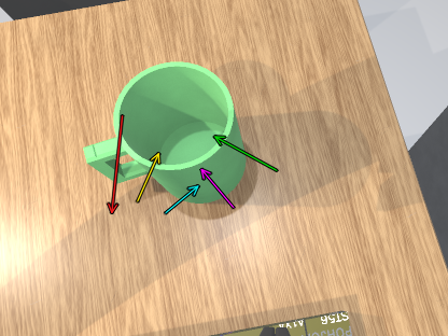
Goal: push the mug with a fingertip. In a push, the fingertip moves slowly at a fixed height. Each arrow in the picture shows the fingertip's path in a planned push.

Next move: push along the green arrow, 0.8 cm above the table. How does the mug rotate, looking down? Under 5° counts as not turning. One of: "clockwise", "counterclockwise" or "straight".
counterclockwise
